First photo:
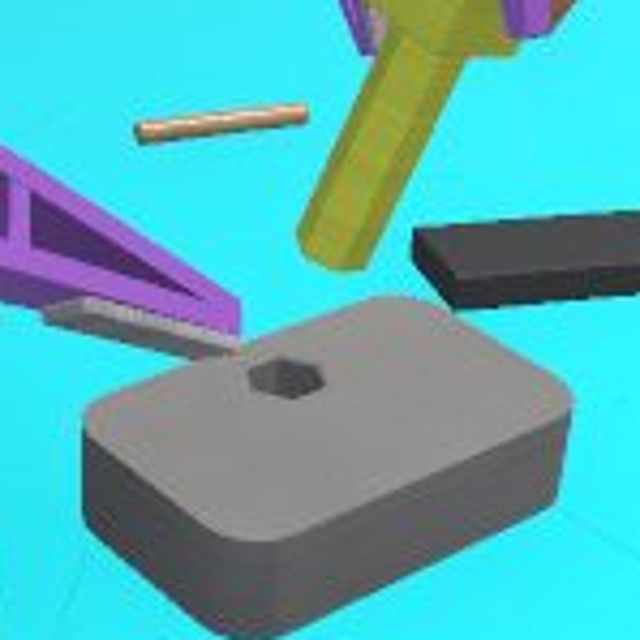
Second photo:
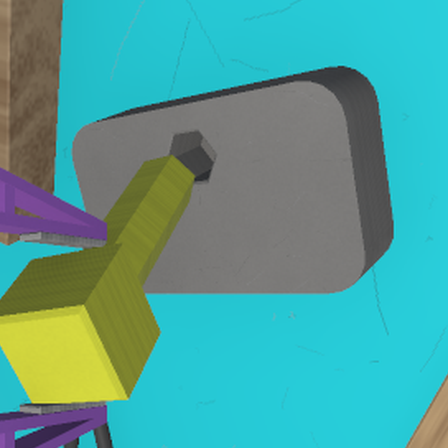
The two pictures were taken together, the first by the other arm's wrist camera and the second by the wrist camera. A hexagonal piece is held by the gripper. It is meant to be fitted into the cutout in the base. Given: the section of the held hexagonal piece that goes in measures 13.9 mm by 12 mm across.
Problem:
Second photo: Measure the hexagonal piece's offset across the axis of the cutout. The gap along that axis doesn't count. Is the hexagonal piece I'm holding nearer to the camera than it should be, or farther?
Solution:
It's nearer than it should be.

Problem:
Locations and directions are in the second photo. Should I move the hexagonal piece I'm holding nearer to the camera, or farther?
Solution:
I should move it farther.

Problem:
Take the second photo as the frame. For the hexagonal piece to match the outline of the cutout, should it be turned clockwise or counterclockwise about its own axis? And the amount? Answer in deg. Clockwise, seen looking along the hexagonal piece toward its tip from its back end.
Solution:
Clockwise, 1°

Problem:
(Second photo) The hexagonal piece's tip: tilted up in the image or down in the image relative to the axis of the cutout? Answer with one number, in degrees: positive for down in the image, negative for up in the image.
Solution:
-16

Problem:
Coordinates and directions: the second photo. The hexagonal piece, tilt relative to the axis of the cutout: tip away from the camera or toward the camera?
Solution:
Away

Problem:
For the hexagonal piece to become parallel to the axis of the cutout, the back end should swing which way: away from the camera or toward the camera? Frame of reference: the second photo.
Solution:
Away
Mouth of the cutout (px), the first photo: (285, 375)
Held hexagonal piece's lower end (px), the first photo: (328, 253)
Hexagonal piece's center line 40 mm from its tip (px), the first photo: (421, 57)
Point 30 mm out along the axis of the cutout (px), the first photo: (294, 224)
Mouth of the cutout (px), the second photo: (189, 158)
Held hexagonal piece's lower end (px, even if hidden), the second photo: (167, 180)
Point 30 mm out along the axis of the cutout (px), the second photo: (121, 190)
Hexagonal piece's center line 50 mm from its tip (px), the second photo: (89, 306)
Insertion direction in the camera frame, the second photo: [0.61, -0.40, 0.69]
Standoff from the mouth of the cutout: 22 mm
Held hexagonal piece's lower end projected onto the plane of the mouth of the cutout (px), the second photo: (216, 156)
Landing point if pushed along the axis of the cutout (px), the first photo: (320, 364)

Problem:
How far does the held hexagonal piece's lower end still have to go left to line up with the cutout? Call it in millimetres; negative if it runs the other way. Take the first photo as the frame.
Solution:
+6

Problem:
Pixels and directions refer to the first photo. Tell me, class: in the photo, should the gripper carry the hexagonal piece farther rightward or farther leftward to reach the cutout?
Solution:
It should carry it farther leftward.
